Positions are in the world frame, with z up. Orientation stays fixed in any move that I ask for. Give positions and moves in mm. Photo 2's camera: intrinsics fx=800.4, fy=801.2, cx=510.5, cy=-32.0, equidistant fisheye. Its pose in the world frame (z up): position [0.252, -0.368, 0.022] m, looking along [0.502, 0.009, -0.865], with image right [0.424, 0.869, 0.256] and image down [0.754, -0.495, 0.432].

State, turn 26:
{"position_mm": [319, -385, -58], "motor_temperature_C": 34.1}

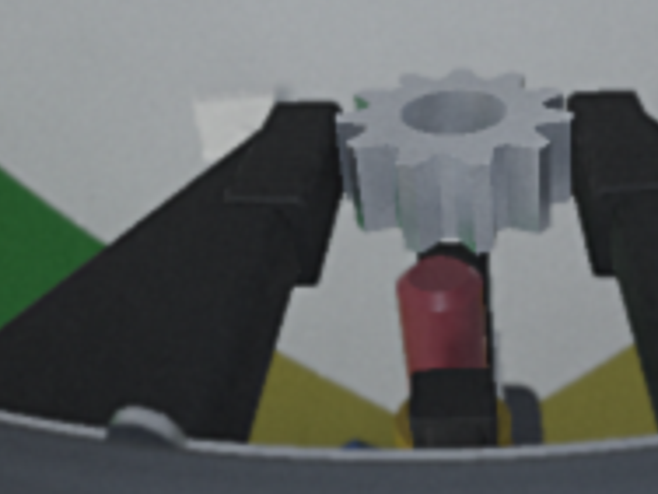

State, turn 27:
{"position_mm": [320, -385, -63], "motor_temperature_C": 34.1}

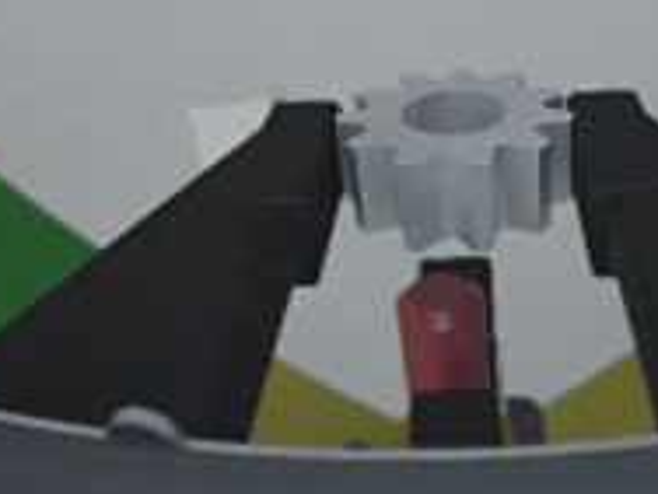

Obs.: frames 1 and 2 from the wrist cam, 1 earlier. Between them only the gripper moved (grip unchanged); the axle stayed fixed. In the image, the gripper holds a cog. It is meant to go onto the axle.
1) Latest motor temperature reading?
34.1 C

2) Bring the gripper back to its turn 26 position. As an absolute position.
[319, -385, -58]

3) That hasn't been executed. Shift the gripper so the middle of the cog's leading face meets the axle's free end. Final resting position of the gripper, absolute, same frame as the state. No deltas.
[334, -396, -61]

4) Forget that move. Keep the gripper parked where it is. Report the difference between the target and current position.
[0, 0, 0]
